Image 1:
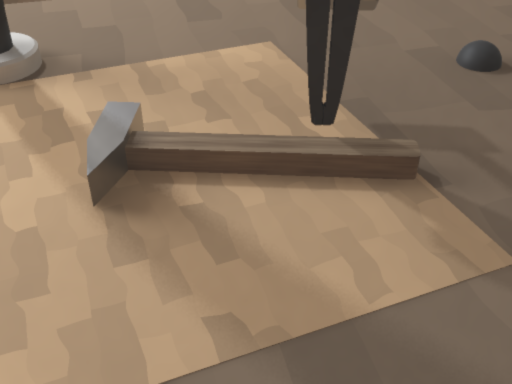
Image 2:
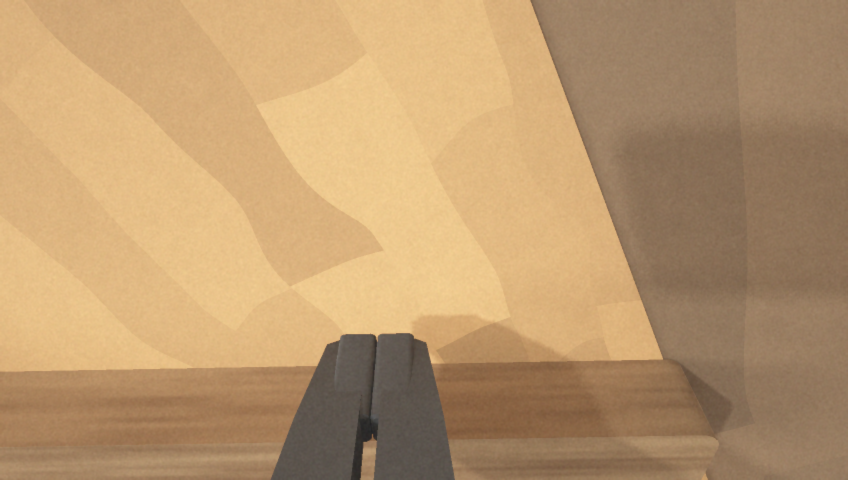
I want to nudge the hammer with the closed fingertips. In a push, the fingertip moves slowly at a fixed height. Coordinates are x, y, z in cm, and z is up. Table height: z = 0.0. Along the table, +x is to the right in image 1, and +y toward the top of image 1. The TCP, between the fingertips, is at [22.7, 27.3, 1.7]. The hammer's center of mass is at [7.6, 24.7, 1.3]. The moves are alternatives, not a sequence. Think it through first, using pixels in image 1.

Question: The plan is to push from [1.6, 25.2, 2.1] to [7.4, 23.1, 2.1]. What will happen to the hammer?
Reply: Center of mass: [132, 144]
Path: [54, 133] to [124, 147]
Looking along the push, its line passes 1.6 cm right of the center of mass.
Pushing on the right turns it counterclockwise.
Answer: It slides, and turns counterclockwise by about 15° (seen from above).

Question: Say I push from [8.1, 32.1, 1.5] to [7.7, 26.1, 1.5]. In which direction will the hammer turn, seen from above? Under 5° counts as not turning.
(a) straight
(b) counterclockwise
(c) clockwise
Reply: Center of mass: [132, 144]
Path: [151, 99] to [136, 134]
The line of the push goes through the center of mass.
That leaves almost no lever to turn it.
Answer: a

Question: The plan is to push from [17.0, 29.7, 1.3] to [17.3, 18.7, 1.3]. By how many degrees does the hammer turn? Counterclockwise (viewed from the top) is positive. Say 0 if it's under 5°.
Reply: Center of mass: [132, 144]
Path: [252, 114] to [255, 190]
Looking along the push, its line passes 9.5 cm left of the center of mass.
Pushing on the left turns it clockwise.
Answer: -33

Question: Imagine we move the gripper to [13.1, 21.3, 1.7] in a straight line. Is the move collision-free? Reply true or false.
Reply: Path of the gripper's tip: [322, 123] to [198, 164]
Height above the table: 1.7 cm to 1.7 cm
After 3.9 cm, a finger hits the hammer at [291, 135].
Answer: false

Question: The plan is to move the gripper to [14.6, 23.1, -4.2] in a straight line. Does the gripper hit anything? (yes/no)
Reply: Path of the gripper's tip: [322, 123] to [222, 213]
Height above the table: 1.7 cm to -4.2 cm
After 3.3 cm, a finger hits the table at [293, 148].
Answer: yes

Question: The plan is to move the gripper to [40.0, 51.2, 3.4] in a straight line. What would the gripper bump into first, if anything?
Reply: Path of the gripper's tip: [322, 123] to [457, 4]
Height above the table: 1.7 cm to 3.4 cm
Nothing is in the way.
Answer: Nothing
